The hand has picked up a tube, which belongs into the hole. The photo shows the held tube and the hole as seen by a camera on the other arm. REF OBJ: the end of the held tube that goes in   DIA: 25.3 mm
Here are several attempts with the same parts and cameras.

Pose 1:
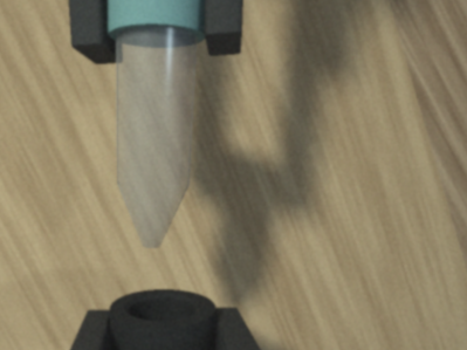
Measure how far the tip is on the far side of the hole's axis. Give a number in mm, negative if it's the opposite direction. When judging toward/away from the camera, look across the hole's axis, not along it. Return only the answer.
0.4
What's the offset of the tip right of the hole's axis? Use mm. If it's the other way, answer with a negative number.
-3.8

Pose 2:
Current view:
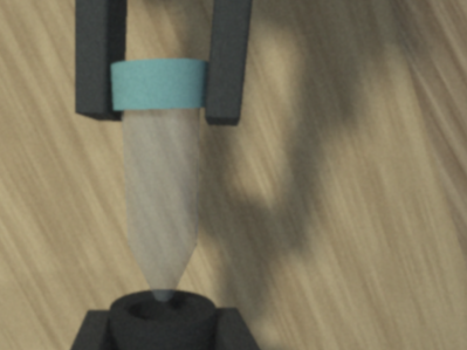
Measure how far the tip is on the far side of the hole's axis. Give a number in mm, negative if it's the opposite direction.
3.3
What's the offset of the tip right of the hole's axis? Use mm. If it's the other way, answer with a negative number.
0.4

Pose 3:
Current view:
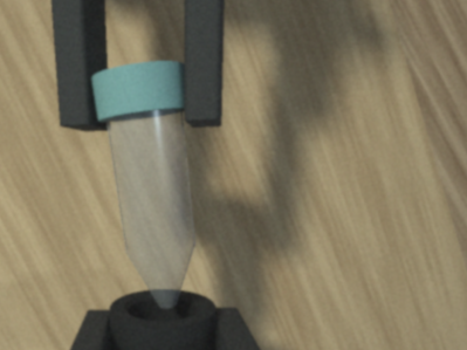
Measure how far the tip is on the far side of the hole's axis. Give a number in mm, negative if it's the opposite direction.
-0.4
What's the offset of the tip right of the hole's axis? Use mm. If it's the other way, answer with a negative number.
2.0

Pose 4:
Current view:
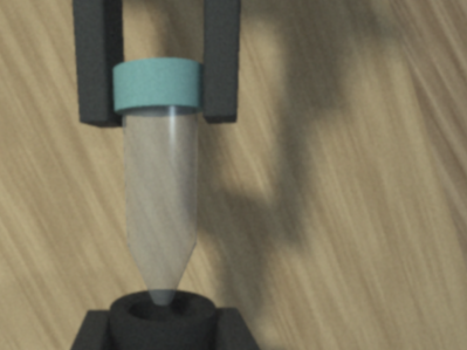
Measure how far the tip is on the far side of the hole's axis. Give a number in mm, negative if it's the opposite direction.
0.0
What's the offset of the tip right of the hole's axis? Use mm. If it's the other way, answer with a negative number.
0.0

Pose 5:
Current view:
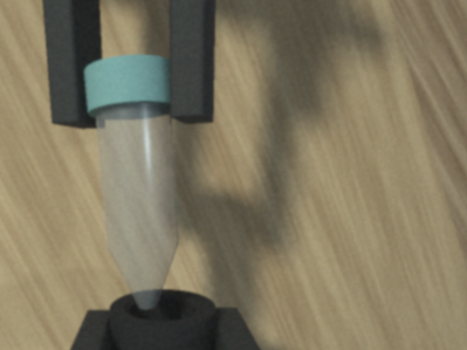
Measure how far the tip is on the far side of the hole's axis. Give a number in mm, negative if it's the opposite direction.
-5.2
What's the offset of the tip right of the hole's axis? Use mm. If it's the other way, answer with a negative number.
-5.6

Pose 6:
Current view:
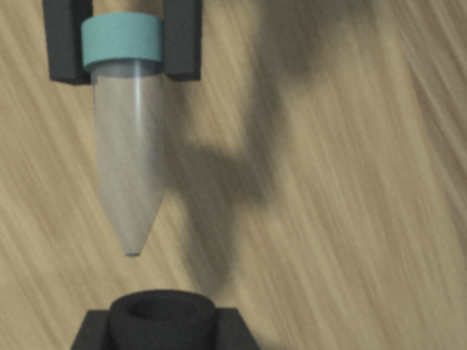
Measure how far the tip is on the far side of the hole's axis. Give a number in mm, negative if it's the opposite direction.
11.4
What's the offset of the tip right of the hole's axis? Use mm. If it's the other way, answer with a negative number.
-11.1

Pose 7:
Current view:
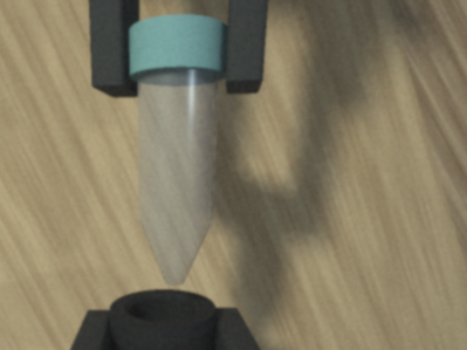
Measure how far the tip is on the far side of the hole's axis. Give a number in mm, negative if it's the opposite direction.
-5.3
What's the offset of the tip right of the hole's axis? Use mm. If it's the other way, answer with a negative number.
4.6

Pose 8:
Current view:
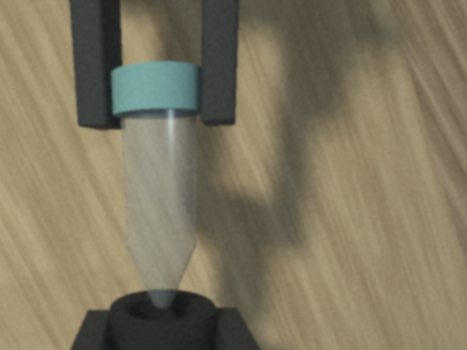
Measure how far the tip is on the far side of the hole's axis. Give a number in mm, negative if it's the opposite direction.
-0.1
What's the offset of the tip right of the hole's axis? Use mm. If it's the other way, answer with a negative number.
0.0
